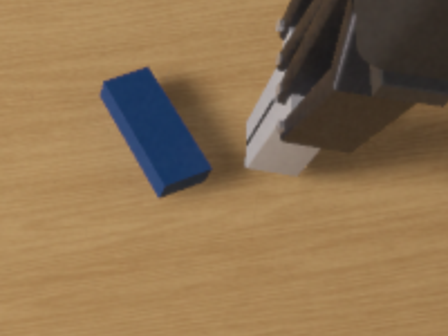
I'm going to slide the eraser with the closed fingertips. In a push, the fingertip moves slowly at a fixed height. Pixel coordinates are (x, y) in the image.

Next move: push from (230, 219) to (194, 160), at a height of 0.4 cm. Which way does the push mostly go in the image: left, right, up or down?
up

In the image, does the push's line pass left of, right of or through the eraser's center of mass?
Right of it

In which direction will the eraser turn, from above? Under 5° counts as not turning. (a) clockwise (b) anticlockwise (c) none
b
